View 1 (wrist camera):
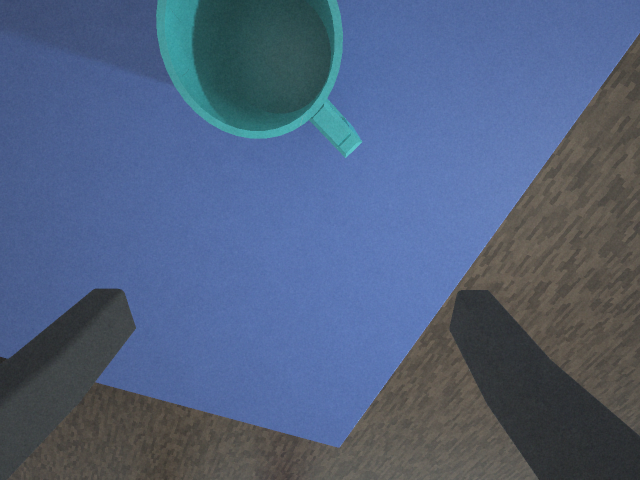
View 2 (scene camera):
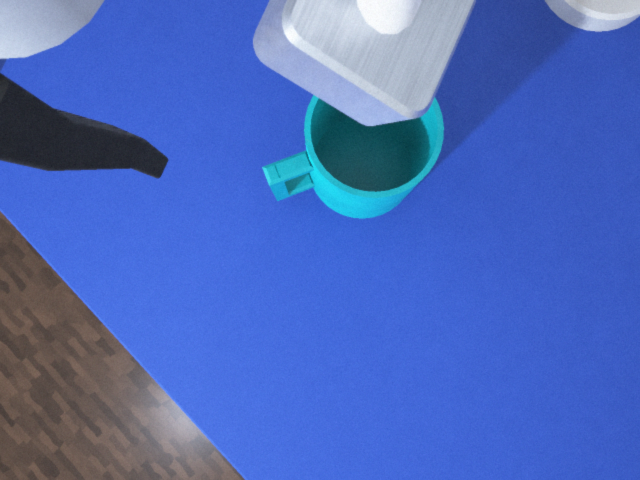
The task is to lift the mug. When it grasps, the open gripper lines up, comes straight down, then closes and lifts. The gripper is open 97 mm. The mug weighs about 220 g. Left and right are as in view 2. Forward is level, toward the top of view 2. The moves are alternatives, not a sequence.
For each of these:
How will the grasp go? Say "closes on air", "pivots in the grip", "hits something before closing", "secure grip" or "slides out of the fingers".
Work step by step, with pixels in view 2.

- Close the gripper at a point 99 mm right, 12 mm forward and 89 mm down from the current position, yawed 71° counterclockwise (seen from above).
Open fingertips: (346, 37) and (470, 148)
Their height above the table: 85 mm
Way in: clear.
The fingers overlap it by 6 mm from their tips.
They meet a corner or a slope.
That's too steep for friction to hold.
Answer: slides out of the fingers

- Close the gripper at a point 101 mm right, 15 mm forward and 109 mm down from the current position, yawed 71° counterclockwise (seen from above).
Open fingertips: (347, 48) and (463, 152)
Their height above the table: 65 mm
Way in: clear.
The fingers overlap it by 27 mm from their tips.
They meet a corner or a slope.
That's too steep for friction to hold.
Answer: slides out of the fingers
